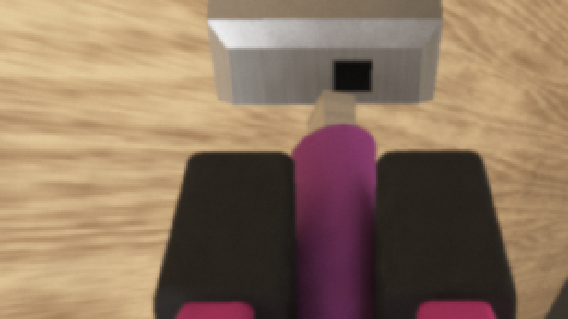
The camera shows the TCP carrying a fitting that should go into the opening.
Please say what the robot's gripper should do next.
Twist the fitting 18° anticlockwise, as seen from its tail end. Move the fitting 2.6 mm to the right and 3.2 mm further from the camera. Then push it straight in.
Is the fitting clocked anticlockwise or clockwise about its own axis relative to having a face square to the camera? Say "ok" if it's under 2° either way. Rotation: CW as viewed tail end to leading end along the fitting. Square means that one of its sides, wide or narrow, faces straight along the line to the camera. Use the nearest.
Clockwise
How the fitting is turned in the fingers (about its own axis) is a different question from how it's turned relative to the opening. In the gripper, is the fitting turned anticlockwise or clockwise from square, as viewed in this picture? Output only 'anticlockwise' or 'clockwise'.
clockwise
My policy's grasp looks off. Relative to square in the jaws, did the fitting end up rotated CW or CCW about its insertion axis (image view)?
CW
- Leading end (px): (331, 106)
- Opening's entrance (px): (352, 76)
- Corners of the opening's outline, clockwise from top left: (333, 59), (372, 59), (371, 92), (333, 92)
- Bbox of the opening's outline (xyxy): [333, 59, 372, 92]
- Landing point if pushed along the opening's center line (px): (331, 60)
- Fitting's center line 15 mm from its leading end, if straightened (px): (331, 219)
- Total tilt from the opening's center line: 1°
